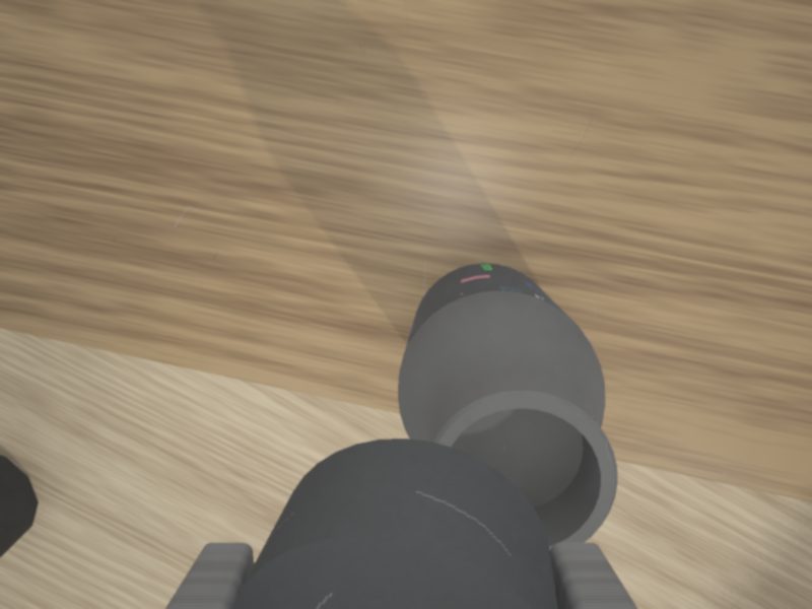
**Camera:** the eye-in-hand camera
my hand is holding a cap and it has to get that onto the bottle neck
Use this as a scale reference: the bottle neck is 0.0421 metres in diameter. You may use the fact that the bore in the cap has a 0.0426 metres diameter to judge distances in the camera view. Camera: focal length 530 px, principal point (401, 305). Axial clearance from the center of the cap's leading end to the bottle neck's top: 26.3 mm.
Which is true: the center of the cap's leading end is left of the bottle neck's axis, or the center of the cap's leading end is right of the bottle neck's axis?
left
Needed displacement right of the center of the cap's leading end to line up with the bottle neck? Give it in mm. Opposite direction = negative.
+22.2
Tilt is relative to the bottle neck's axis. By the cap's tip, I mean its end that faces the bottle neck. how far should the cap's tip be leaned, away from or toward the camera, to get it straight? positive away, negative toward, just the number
+7°
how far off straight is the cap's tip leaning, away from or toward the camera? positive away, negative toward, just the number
-7°
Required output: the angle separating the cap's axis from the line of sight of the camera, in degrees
45°
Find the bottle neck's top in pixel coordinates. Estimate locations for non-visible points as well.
(520, 481)
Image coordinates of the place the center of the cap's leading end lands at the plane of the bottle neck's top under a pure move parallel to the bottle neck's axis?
(420, 476)
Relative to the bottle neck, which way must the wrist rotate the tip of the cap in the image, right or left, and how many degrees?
Left, 5 degrees
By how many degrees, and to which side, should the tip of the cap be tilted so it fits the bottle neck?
5° to the left
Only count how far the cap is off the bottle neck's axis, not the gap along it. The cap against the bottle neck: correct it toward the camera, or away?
away
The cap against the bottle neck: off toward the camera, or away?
toward the camera
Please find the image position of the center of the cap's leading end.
(411, 553)
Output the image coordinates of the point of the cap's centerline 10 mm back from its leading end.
(403, 601)
